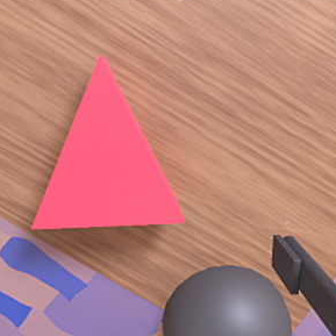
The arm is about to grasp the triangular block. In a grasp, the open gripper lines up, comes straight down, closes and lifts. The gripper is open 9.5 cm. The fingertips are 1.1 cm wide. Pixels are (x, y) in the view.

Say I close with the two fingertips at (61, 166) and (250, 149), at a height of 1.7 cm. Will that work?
No
